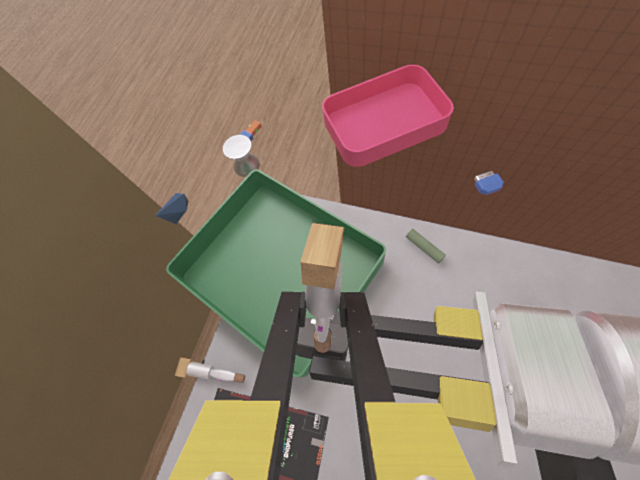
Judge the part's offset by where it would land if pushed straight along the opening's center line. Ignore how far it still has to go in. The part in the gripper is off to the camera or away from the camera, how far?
To the camera, 9.5 mm.

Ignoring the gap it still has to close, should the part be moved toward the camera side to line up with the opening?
No

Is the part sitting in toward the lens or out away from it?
in
